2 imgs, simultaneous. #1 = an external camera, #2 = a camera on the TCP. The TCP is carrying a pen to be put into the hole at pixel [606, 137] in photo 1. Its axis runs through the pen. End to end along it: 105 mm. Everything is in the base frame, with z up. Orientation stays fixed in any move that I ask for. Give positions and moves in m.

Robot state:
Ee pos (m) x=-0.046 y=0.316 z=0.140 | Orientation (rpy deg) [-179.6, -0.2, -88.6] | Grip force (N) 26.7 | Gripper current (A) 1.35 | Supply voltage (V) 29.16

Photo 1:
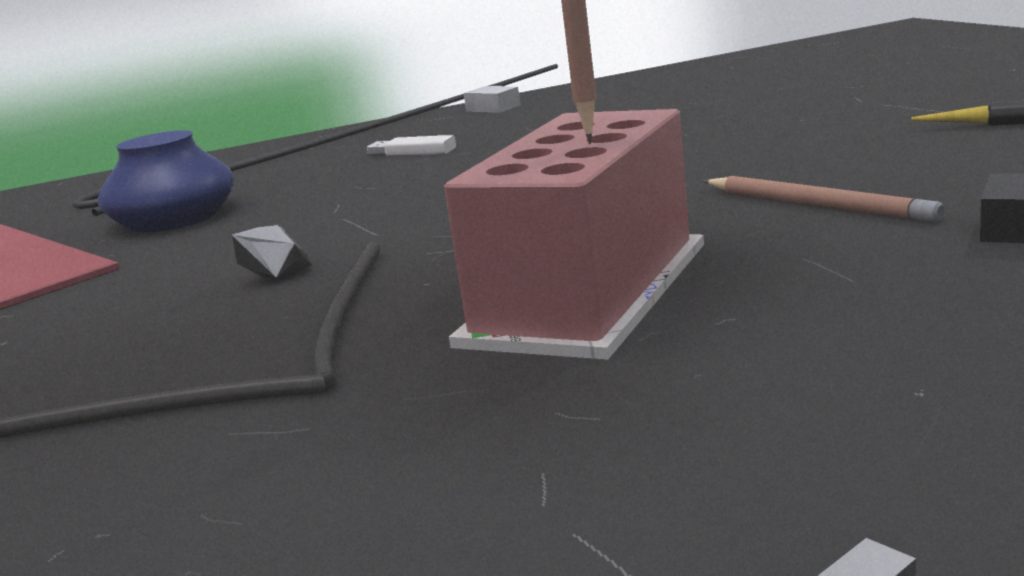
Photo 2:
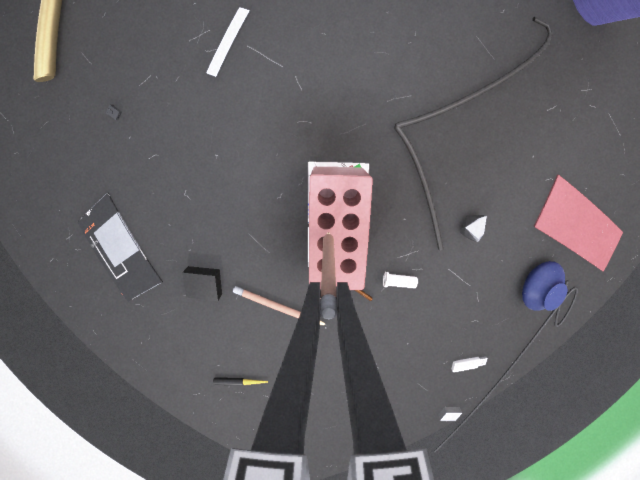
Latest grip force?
26.7 N
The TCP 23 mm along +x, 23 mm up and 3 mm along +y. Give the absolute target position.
x=-0.023 y=0.319 z=0.163
